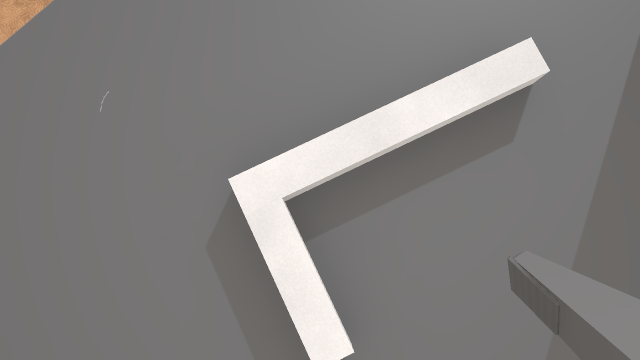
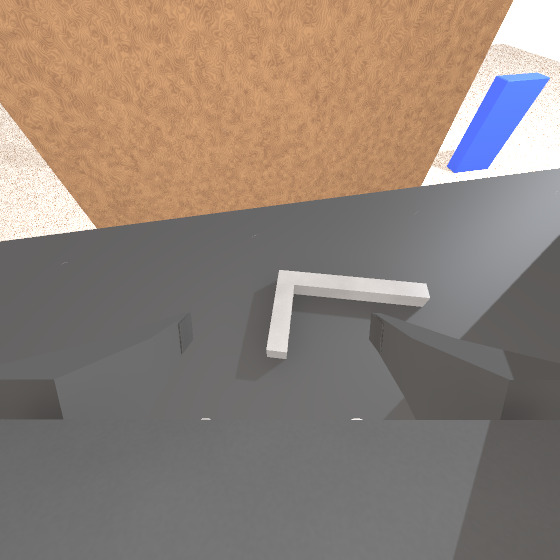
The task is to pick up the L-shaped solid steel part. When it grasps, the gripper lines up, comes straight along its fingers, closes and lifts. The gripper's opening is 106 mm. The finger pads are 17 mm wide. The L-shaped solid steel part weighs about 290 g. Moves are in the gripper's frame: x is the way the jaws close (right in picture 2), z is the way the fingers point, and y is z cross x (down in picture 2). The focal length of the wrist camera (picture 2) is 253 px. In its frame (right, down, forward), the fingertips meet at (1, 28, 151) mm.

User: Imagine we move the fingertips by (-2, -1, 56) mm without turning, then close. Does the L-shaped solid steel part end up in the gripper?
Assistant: Yes

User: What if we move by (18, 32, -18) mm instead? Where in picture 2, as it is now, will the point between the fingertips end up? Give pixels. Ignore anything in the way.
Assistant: (313, 393)

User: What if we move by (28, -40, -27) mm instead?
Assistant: (341, 268)

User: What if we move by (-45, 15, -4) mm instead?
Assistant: (204, 351)

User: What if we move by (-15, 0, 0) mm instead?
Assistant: (255, 326)

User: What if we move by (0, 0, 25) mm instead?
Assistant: (280, 311)

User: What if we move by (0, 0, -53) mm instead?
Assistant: (281, 381)

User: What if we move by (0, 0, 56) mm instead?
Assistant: (280, 297)

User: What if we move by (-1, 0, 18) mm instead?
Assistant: (279, 315)
